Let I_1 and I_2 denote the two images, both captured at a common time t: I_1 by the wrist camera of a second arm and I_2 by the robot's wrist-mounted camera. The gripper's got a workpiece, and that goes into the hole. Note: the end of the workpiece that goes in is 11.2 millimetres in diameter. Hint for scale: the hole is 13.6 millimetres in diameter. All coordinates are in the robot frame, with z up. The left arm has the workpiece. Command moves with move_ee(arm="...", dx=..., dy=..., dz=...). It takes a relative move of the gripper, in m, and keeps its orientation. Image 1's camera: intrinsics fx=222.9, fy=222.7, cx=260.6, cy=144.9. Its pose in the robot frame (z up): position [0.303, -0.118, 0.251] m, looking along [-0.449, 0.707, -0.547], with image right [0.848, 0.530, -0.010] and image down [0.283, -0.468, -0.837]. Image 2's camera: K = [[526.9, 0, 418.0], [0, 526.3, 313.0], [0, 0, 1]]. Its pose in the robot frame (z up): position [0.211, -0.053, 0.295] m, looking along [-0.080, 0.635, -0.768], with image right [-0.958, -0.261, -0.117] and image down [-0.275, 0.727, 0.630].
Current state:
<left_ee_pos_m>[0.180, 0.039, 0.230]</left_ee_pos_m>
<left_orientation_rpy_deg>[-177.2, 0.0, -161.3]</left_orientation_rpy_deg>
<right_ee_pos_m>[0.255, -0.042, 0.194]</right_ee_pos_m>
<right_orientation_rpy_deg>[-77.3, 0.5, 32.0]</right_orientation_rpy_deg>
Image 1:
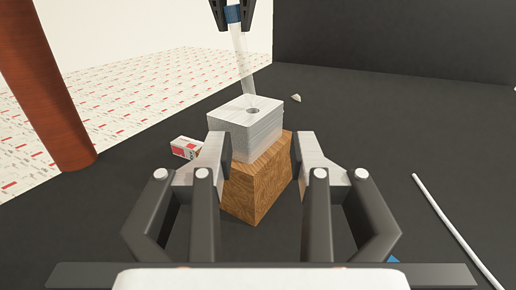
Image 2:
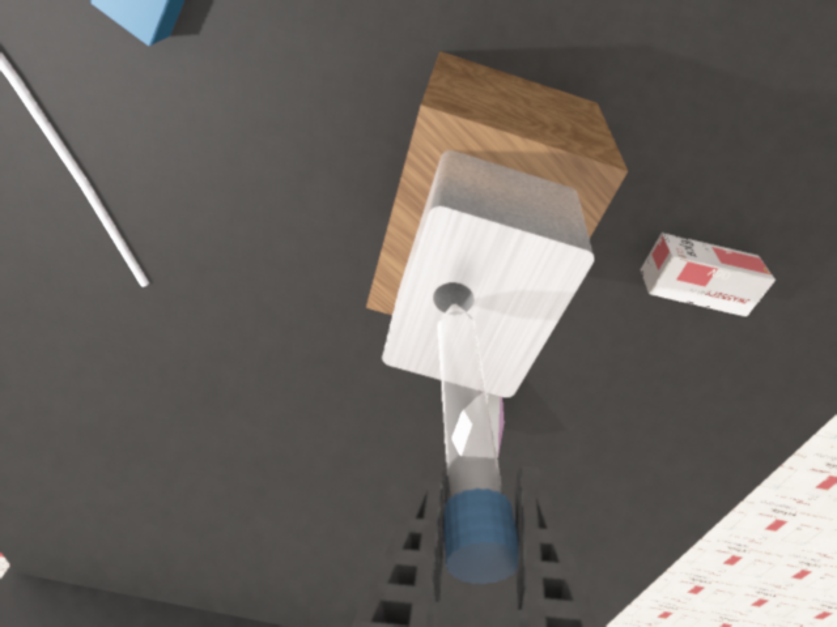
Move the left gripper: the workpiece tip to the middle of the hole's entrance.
move_ee(arm="left", dx=0.001, dy=0.000, dz=-0.004)
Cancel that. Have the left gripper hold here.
move_ee(arm="left", dx=0.000, dy=0.000, dz=0.000)
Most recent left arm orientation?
[-177.2, 0.0, -161.3]
